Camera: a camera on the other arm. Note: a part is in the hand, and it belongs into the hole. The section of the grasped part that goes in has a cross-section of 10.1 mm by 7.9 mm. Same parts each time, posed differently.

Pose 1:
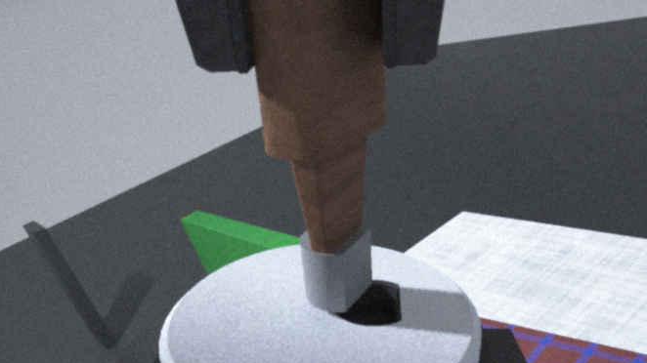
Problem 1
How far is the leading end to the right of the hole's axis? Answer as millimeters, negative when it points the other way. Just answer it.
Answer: -4.4
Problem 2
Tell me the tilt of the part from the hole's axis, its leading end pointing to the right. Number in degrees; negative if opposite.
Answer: 2
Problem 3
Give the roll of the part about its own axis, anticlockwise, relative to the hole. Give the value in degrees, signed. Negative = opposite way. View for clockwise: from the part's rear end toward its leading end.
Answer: -26

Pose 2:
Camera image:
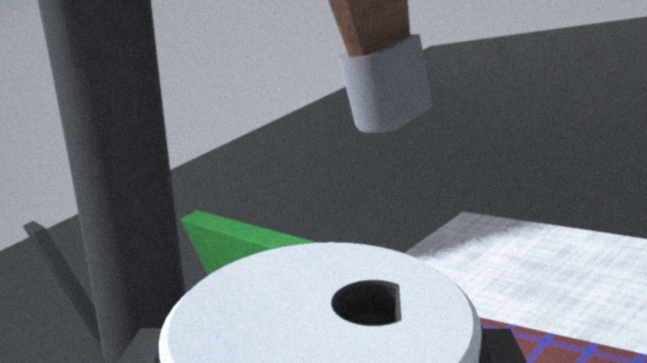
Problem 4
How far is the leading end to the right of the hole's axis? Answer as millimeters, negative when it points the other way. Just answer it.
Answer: 2.7
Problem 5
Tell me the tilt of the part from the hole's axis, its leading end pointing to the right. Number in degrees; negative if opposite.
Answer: 13
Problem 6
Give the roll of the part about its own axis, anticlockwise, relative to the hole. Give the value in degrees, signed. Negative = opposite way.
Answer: -36

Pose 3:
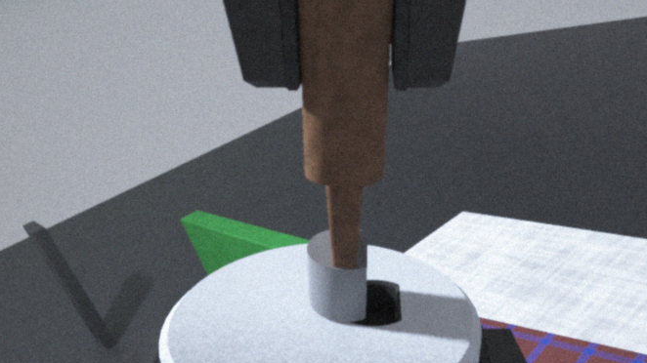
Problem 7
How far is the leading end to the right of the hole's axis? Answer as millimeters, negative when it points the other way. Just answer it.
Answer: -4.0
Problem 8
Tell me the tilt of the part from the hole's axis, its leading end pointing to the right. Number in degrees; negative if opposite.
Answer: -2
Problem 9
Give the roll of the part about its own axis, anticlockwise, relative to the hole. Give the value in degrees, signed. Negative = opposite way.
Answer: 0

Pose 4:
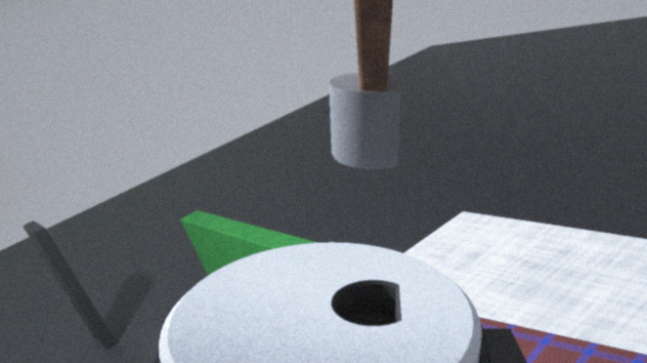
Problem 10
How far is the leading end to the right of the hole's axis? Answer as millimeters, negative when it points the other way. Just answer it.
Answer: 0.0
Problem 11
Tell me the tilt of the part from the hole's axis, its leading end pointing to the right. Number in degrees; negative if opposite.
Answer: 0
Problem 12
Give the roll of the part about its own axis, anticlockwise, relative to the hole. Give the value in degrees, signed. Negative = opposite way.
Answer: 0

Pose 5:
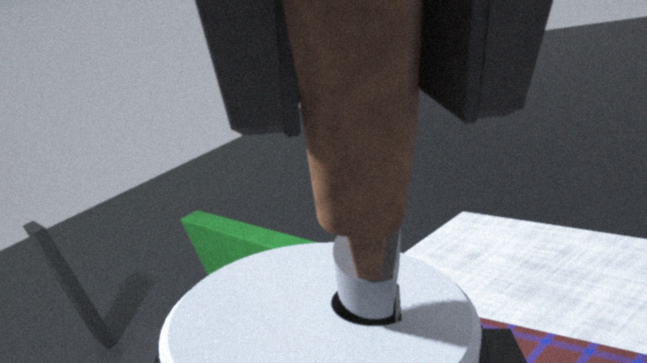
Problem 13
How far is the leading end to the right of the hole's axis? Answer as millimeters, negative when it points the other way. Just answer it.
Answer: 0.2
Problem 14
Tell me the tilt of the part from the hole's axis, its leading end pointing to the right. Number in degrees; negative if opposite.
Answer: 1
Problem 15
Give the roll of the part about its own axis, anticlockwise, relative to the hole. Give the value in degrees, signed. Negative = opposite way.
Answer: -8

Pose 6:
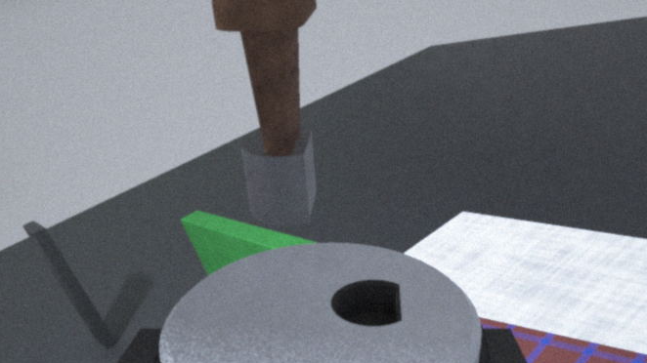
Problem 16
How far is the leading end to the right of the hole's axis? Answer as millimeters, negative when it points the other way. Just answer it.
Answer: -10.5
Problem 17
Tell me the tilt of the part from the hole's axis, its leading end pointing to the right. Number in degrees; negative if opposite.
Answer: 1
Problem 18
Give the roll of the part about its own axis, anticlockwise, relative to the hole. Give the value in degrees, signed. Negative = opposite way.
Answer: -1

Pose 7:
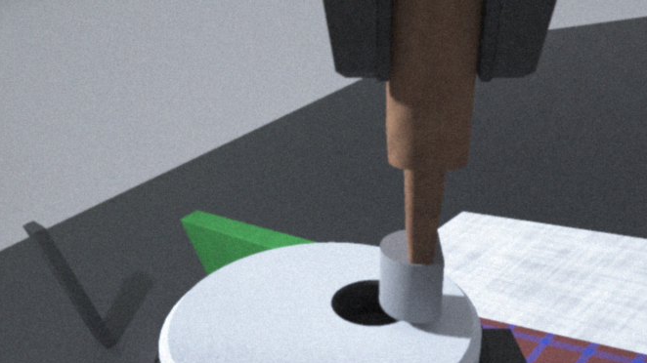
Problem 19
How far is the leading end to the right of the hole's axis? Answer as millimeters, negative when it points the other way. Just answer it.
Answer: 5.9
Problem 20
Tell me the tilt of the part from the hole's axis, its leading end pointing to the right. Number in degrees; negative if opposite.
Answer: 0
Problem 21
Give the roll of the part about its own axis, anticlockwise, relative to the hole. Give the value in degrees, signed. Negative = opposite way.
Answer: 0
